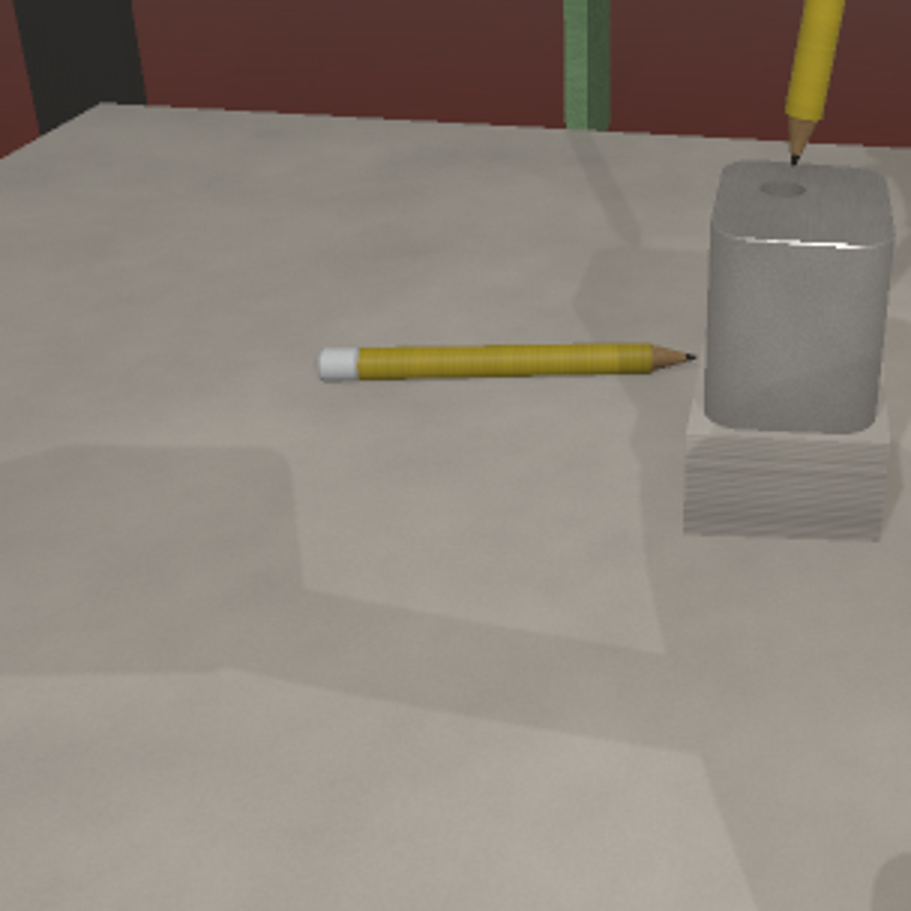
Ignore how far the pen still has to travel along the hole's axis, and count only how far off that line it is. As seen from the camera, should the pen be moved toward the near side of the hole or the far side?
near

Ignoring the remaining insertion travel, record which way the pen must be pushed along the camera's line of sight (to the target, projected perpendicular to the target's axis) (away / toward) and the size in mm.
Toward, 8.4 mm

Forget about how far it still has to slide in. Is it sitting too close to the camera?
No

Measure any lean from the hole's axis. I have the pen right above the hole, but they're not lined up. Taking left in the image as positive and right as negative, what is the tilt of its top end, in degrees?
-7°

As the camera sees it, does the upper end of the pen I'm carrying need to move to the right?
No

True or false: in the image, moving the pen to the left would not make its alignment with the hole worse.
True

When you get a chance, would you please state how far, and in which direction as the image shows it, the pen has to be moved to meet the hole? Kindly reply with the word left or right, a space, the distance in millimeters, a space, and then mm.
left 2.4 mm

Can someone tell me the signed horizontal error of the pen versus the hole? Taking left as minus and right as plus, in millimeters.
+2.4 mm
